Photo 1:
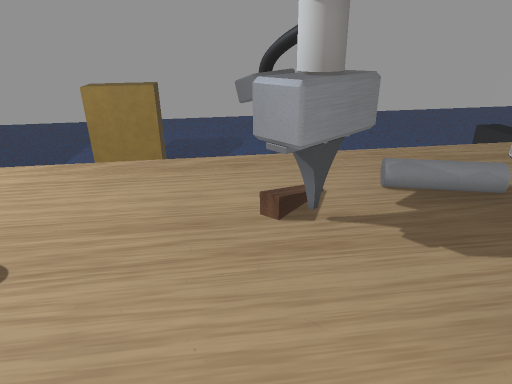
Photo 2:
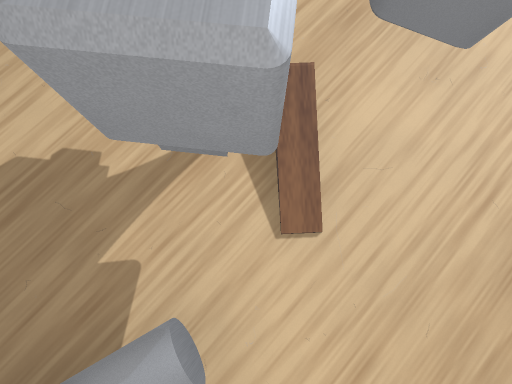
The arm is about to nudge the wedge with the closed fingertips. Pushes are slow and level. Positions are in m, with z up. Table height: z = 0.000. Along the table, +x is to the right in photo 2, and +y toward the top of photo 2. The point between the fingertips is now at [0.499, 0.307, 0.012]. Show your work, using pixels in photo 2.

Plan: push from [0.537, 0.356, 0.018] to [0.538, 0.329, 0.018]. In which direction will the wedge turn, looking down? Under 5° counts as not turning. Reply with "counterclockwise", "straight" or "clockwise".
Center of mass: [295, 131]
Path: [290, 39] to [293, 76]
The line of the push goes through the center of mass.
That leaves almost no lever to turn it.
Answer: straight
